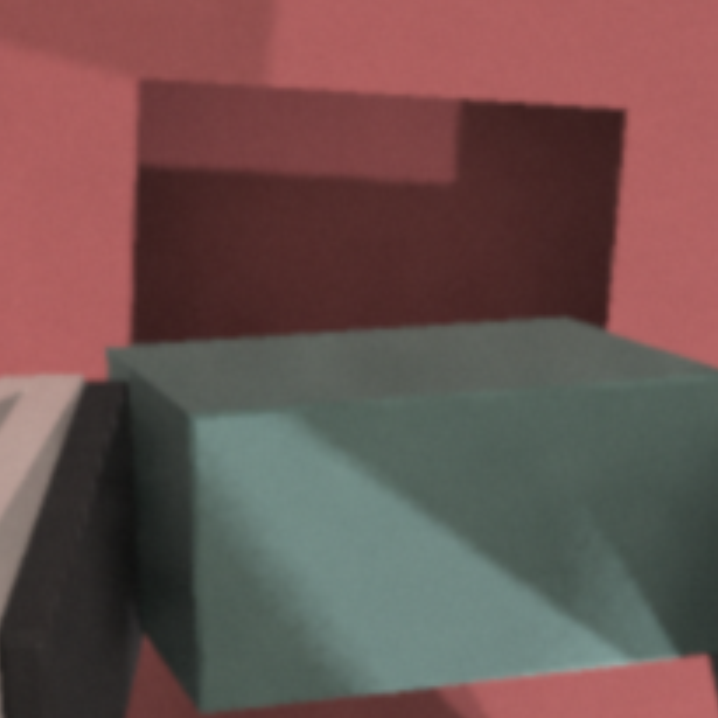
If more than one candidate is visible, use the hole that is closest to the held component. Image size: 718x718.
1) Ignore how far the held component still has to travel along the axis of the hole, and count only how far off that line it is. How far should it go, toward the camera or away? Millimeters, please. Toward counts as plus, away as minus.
+5.9 mm

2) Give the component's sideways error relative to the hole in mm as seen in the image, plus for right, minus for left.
-0.7 mm

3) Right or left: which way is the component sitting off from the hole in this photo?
left

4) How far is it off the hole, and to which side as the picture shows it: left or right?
0.7 mm to the left

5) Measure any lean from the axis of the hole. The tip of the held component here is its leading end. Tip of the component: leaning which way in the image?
Left

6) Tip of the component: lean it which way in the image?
Right

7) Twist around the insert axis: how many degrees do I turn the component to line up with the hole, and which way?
3.7°, clockwise

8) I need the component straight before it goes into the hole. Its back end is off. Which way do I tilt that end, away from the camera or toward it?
Away from the camera.

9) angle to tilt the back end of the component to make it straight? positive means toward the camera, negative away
-10.2°

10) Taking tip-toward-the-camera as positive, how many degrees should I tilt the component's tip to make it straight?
10.2 degrees
